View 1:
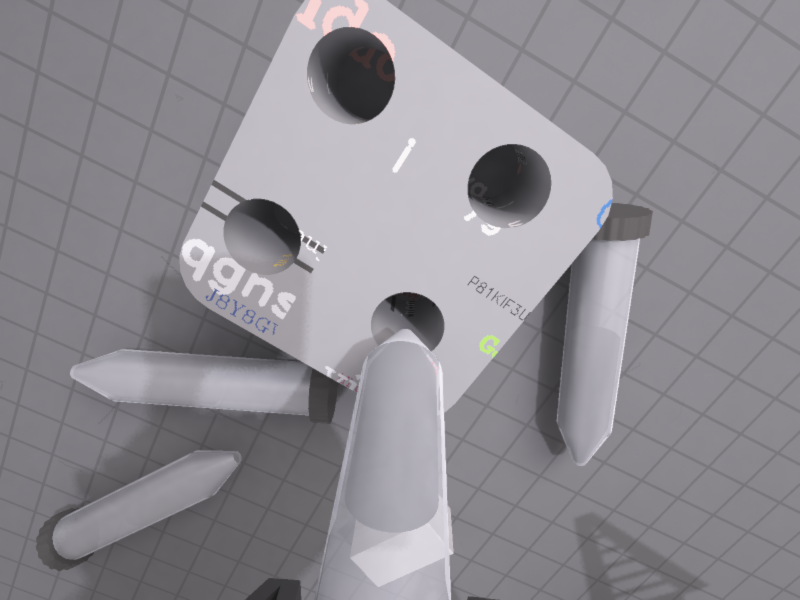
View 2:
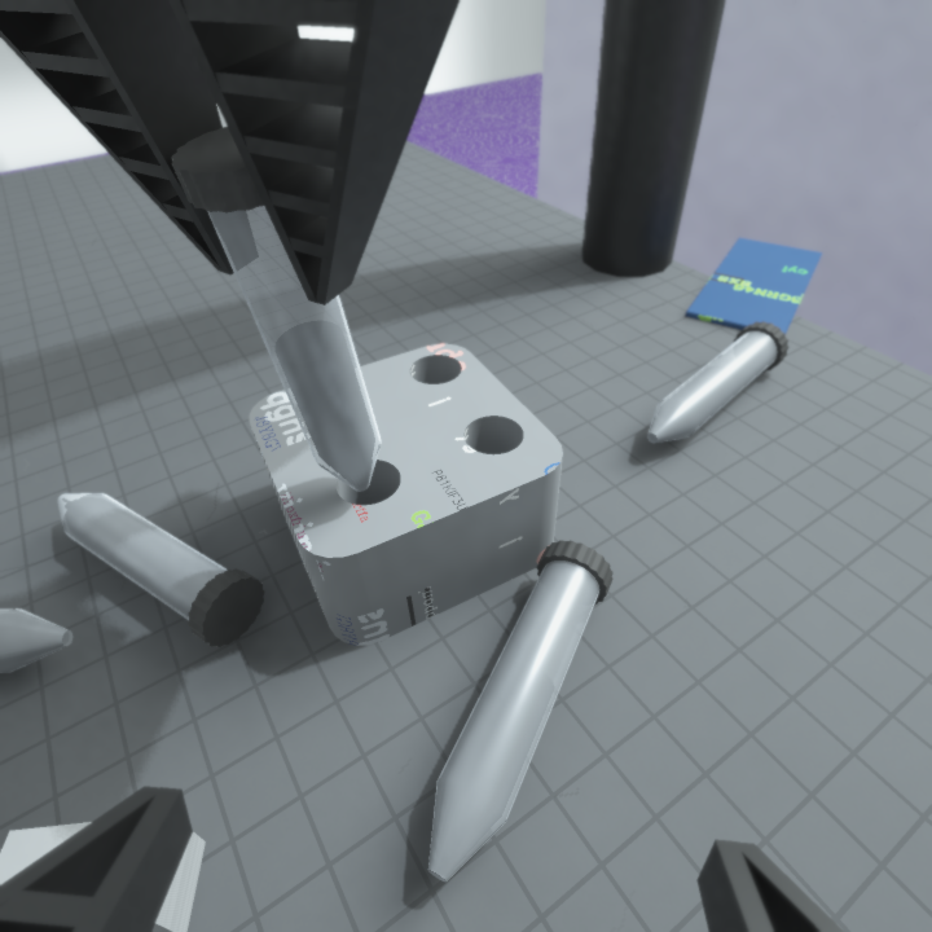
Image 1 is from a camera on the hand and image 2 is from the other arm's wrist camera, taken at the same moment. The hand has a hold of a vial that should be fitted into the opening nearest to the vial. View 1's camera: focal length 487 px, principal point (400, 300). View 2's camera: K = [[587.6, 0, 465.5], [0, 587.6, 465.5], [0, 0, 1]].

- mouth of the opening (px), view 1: (407, 326)
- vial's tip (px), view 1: (405, 336)
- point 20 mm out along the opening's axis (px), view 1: (404, 370)
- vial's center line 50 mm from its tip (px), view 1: (389, 525)
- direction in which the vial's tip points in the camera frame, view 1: [0.05, -0.47, 0.88]
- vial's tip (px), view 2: (361, 485)
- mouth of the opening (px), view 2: (368, 481)
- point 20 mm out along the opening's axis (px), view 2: (356, 422)
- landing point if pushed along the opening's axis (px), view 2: (361, 486)
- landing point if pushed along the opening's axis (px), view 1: (405, 335)
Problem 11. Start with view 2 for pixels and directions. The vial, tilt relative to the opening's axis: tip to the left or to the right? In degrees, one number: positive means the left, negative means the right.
-5
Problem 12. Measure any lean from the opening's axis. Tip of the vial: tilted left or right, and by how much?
Right by 5°
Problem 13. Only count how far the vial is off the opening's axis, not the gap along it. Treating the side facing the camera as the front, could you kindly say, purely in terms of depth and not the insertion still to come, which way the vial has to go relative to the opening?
Toward the back
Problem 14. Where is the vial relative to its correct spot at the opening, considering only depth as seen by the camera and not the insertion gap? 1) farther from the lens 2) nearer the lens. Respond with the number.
2
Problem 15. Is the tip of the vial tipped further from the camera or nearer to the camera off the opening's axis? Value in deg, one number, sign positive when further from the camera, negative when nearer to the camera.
4
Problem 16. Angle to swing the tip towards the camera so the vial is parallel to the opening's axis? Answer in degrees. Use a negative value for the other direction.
4
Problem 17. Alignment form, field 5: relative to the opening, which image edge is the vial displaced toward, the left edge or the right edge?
Left edge
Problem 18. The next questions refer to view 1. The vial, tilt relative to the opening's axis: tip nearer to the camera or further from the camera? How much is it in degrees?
nearer, 6°
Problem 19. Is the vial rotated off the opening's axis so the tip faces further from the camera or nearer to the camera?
nearer
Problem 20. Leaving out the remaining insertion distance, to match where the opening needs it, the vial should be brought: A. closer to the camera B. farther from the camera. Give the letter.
A
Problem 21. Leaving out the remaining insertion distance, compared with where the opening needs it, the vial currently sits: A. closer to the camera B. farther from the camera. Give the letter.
B
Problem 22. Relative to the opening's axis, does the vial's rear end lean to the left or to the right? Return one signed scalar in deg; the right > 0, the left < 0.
0
